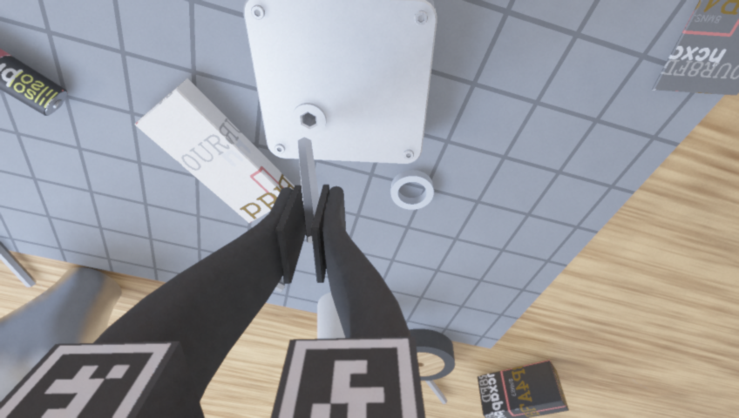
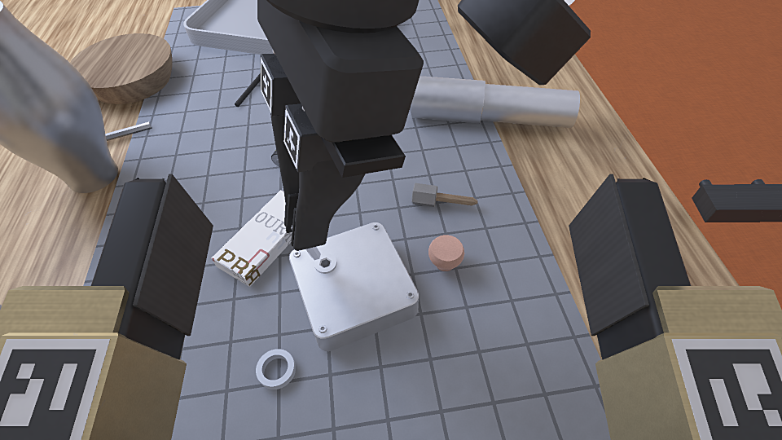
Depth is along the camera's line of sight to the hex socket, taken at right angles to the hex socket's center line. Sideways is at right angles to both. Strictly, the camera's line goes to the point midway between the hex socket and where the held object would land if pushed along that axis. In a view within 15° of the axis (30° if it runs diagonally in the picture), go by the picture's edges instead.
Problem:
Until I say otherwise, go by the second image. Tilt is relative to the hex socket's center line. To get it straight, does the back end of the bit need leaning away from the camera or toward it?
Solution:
Away from the camera
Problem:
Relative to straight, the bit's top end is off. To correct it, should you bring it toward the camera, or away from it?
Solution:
away
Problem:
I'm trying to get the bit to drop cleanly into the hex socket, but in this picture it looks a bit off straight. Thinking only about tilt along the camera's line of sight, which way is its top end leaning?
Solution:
Toward the camera
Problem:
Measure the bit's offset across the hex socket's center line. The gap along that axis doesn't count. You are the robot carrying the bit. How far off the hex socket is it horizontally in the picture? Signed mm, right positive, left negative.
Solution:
-4 mm
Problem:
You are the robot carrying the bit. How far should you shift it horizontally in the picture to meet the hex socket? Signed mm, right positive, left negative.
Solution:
+4 mm
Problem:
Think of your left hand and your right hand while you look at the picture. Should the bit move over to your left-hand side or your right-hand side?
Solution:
It should move over to the right-hand side.
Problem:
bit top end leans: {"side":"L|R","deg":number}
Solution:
{"side":"L","deg":6.3}
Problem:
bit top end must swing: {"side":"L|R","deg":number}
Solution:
{"side":"R","deg":6.3}
